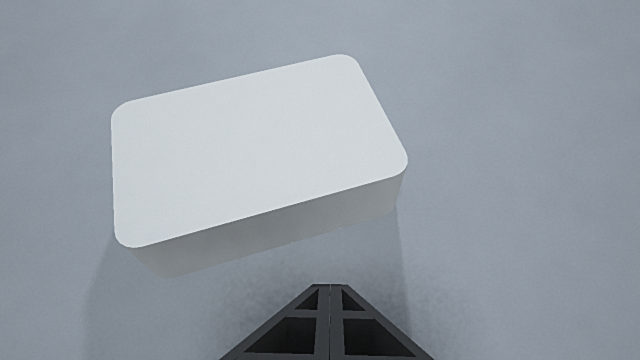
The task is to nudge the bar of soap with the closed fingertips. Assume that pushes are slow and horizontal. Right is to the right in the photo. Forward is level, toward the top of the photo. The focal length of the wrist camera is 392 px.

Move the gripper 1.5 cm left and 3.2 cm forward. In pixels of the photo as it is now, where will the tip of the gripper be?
[277, 201]

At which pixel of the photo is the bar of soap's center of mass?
[258, 158]

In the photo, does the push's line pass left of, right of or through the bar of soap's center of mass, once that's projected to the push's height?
Through it

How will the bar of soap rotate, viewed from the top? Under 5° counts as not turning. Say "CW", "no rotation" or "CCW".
no rotation

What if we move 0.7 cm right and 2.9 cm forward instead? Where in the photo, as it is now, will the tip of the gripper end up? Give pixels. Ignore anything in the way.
[353, 211]
